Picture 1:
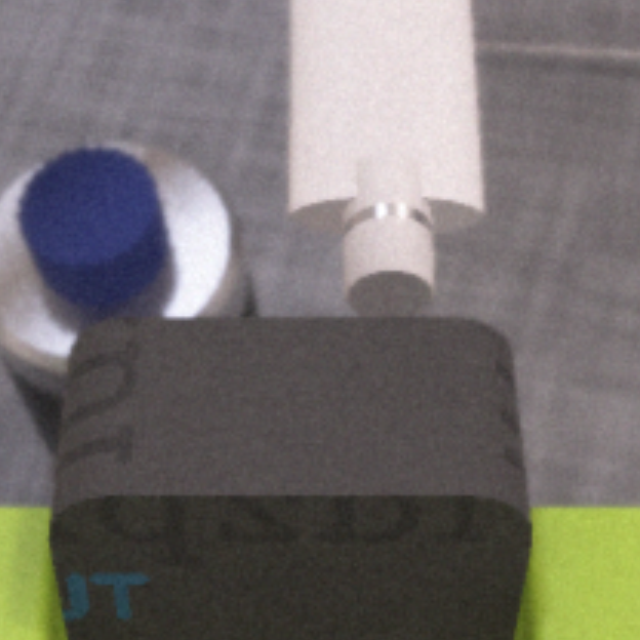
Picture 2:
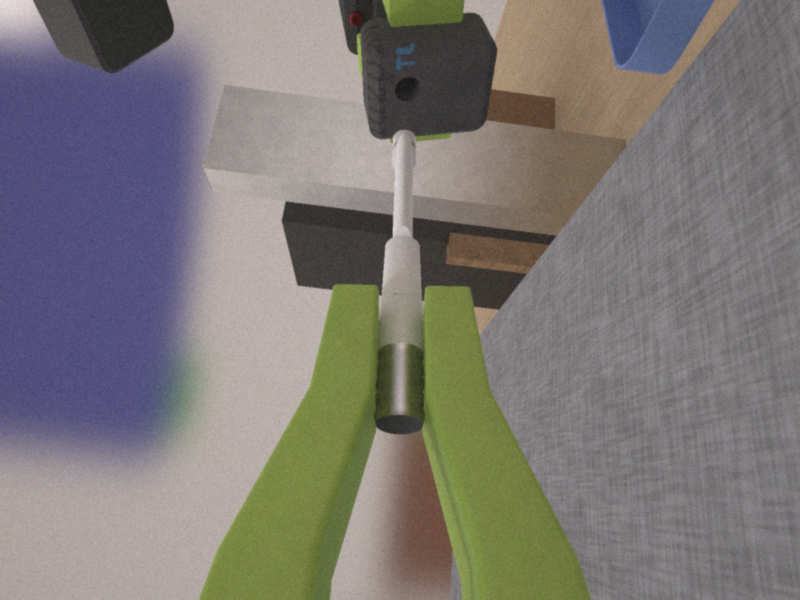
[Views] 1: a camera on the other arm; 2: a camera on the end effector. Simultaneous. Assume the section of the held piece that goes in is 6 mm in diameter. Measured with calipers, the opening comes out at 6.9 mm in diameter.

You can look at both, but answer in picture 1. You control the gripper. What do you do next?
Swing the held piece's back end 10° away from the viewer, pivoting on its tip. Move the held piece 9.5 mm to the left and 1.8 mm away from the viewer. Then slide it straight in.
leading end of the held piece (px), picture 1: (389, 296)
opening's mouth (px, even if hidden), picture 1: (246, 401)
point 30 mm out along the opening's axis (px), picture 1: (252, 105)
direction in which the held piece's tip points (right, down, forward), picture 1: [0.00, 0.89, -0.45]
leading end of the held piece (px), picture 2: (404, 139)
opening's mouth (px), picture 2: (408, 89)
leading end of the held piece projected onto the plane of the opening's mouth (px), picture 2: (399, 122)
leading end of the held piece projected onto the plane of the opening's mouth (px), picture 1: (394, 379)
